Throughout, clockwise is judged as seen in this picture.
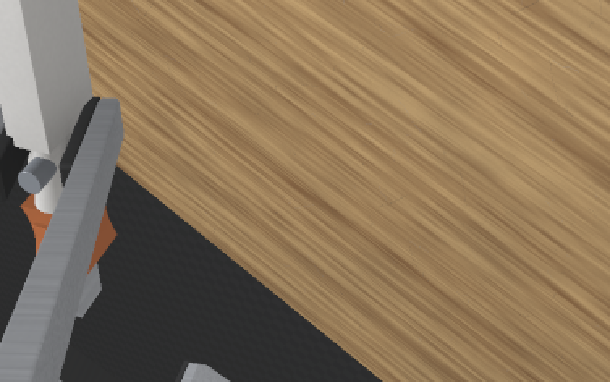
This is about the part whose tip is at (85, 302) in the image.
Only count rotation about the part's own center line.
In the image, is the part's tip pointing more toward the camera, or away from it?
Away
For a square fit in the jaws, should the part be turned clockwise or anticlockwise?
Anticlockwise
